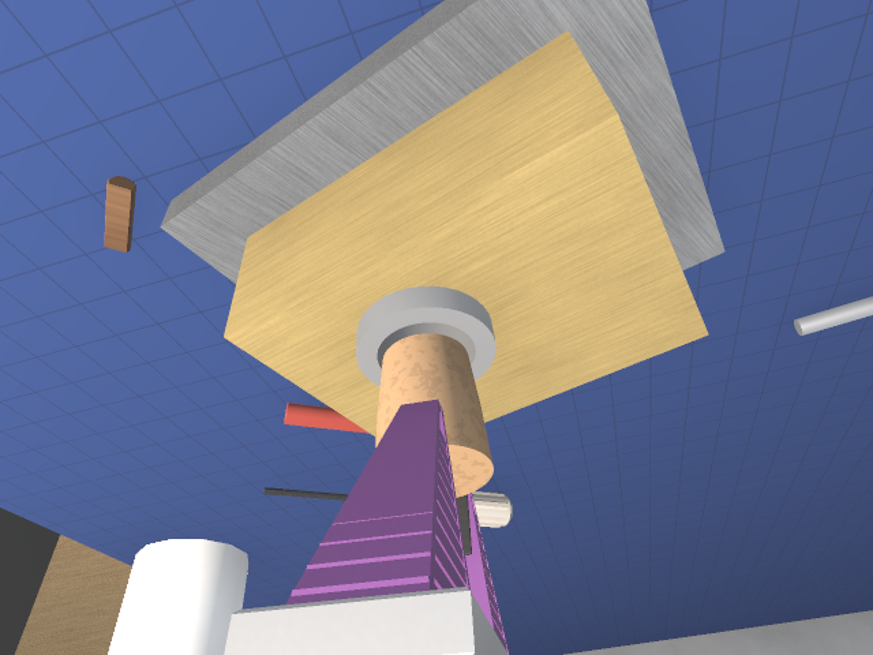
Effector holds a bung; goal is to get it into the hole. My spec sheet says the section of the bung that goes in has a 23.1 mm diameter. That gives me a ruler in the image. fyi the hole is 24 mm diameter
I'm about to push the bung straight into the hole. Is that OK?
Yes. It's lined up and straight, so slide it straight in.

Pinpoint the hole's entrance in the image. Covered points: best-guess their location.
[426, 355]

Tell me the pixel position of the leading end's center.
[425, 361]

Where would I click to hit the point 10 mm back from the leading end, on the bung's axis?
[428, 396]

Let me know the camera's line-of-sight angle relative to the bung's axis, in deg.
52°

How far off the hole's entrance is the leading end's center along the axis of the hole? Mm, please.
1.8 mm

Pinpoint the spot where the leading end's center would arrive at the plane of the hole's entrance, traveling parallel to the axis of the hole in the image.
[425, 356]
